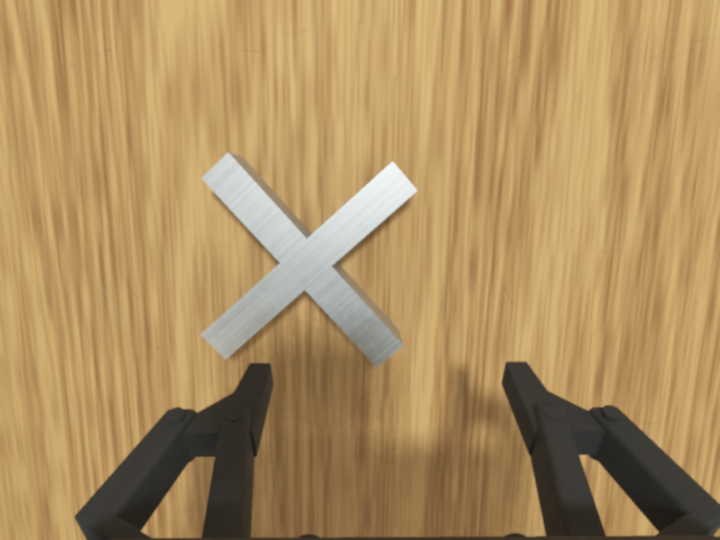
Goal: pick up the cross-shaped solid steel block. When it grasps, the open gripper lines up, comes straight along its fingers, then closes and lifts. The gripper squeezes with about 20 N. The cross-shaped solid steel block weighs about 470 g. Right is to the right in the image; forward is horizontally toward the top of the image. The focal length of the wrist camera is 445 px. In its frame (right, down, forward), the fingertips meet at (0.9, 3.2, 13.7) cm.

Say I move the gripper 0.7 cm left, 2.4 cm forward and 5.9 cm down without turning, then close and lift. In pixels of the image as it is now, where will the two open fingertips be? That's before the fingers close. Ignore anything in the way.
(281, 266) and (446, 265)

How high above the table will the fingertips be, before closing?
0.9 cm

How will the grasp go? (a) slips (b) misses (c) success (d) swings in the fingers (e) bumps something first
e

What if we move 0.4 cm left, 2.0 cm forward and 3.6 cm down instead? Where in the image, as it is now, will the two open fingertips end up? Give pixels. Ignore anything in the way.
(279, 285) and (466, 284)

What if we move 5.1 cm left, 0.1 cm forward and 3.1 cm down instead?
(152, 338) and (340, 337)
